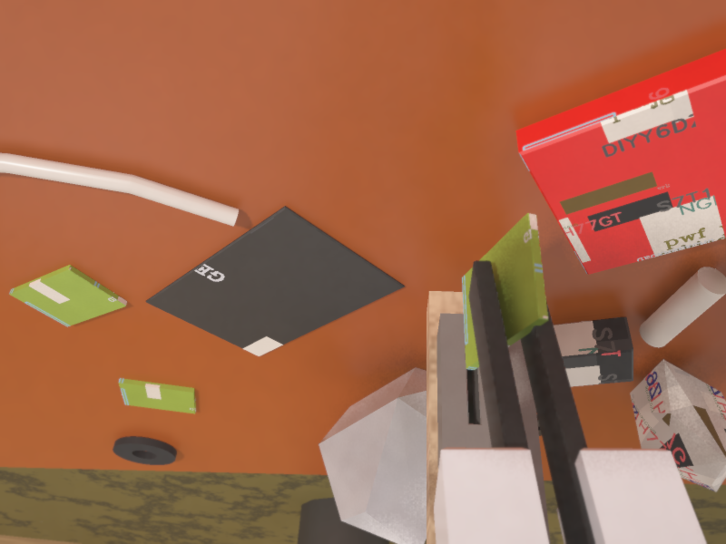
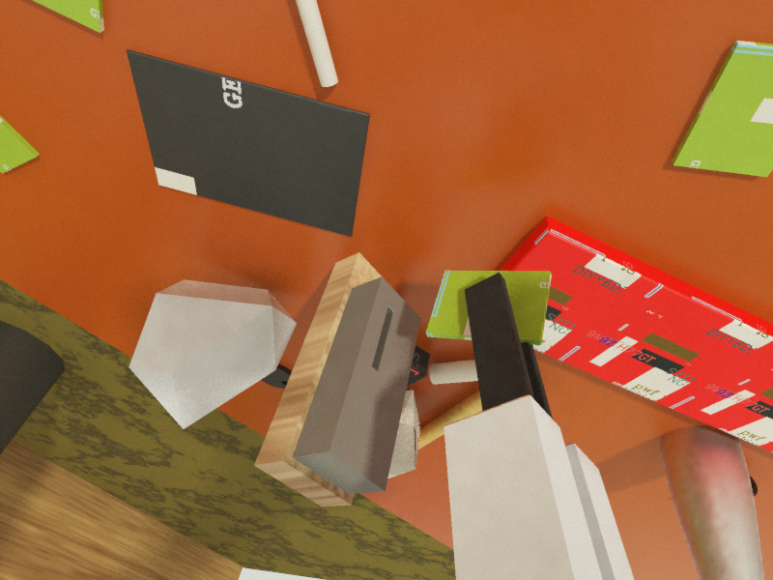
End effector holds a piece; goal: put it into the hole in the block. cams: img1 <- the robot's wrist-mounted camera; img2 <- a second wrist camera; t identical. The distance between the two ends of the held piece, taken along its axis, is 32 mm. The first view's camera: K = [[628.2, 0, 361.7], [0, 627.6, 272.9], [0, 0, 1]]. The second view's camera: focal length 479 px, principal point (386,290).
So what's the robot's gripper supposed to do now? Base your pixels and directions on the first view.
Tilt the piece's rear end 20.4 degrees to the left and 2.7 degrees further from the camera, pivoting on its leading end. Turn it 2.7 degrees clockwise, as seen from its rear end. Move the piece 0.46 cm to the right and 0.30 cm nearer to the camera. Then slide it straight in.
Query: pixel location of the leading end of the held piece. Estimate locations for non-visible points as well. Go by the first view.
(467,322)
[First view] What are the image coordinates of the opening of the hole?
(472,379)
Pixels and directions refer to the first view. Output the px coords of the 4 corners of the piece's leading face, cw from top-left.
(461,277), (469,279), (473,370), (465,369)
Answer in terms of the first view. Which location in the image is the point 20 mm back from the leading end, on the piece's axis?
(508,288)
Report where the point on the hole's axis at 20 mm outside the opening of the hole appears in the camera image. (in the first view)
(482,342)
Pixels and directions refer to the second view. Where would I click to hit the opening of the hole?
(383,337)
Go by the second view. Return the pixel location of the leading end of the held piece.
(436,302)
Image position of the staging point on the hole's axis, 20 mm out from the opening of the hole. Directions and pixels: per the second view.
(434,321)
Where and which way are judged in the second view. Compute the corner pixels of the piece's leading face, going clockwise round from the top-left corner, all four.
(444,270), (446,274), (427,336), (425,332)
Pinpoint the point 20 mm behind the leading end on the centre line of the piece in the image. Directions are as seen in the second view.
(502,304)
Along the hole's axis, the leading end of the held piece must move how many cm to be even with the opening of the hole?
2.23 cm
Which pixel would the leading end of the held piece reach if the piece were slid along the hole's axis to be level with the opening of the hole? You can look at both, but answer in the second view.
(379,320)
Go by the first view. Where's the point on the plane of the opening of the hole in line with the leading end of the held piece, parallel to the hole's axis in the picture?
(458,365)
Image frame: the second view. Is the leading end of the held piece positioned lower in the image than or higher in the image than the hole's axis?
Higher
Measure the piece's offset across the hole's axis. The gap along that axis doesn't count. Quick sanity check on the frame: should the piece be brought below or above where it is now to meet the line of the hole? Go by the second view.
Below
